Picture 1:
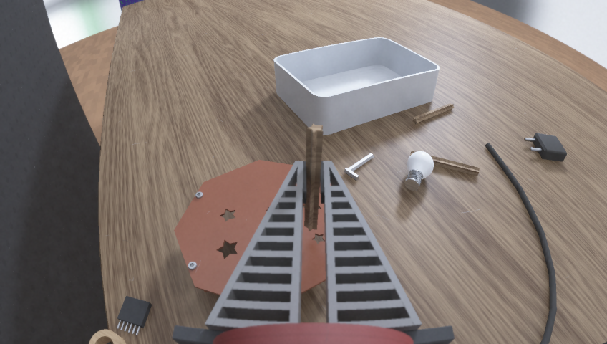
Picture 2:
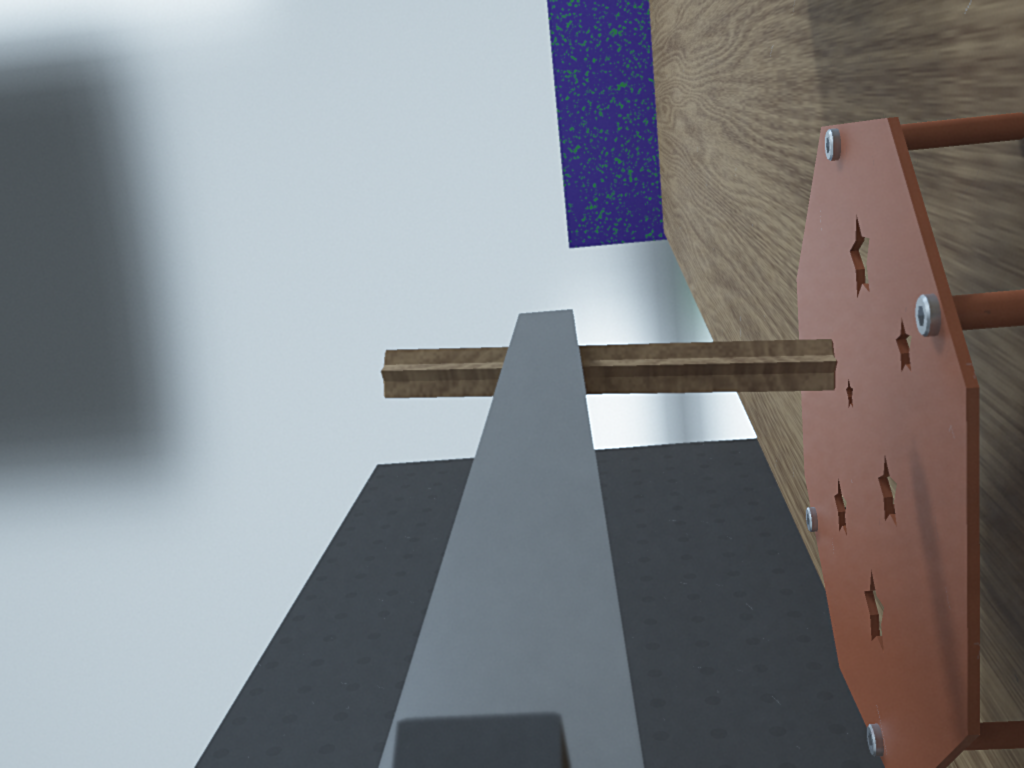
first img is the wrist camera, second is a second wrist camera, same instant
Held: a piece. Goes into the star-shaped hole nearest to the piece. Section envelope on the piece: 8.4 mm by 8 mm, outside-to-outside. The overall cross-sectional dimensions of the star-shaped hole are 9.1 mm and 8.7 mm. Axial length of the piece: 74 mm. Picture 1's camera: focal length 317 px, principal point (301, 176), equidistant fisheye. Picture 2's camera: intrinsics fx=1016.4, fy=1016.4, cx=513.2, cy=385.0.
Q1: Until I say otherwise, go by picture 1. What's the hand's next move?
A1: Tilt the piece's tail end 2 degrees left and 3 degrees towards the camera, pivoting on its leading end. Twist it 9 degrees counterclockwise, as seen from its tail end. Shift the piece 4.7 mm right and 1.9 mm towards the camera. Then slide it straight in.
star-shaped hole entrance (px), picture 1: (318, 238)
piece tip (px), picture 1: (311, 226)
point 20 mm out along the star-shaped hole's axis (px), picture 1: (318, 219)
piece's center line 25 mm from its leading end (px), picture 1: (312, 199)
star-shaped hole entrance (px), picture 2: (904, 347)
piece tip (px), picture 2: (832, 366)
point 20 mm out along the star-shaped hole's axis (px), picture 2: (773, 357)
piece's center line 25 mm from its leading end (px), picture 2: (676, 369)
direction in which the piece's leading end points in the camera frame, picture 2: [0.99, -0.02, -0.11]
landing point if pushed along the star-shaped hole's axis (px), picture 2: (897, 361)
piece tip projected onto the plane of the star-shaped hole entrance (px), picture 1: (311, 235)

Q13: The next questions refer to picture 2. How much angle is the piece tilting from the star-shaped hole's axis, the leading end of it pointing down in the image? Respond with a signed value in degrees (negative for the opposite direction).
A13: 3

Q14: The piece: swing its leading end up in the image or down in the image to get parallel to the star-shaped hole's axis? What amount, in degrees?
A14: 3 degrees up
